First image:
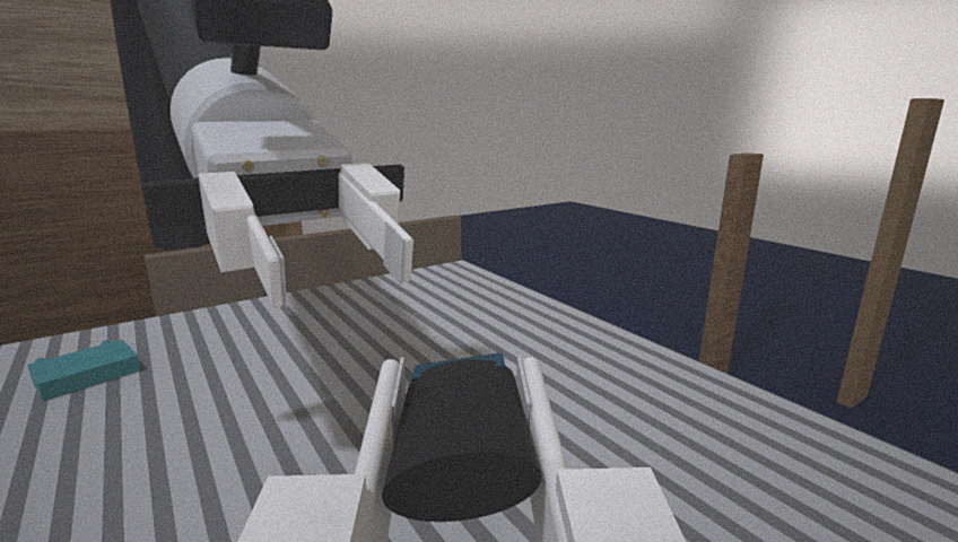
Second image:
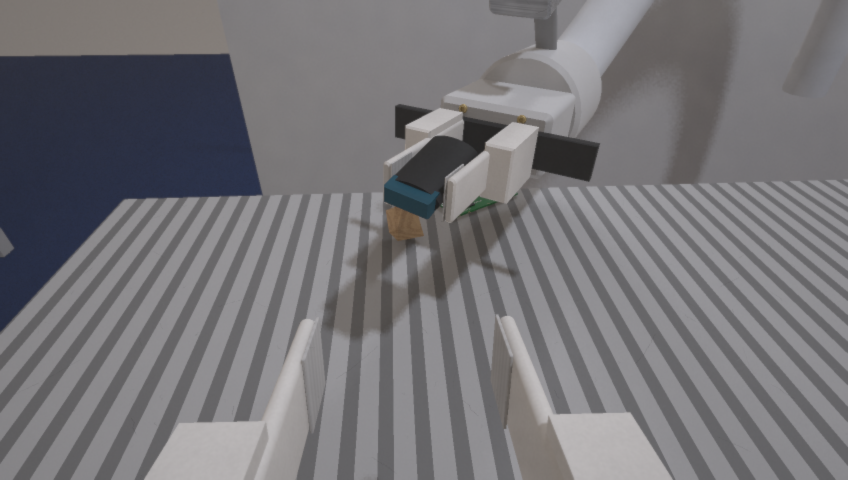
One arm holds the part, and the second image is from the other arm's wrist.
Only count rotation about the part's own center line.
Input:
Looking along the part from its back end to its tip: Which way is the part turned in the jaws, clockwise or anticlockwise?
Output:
Anticlockwise
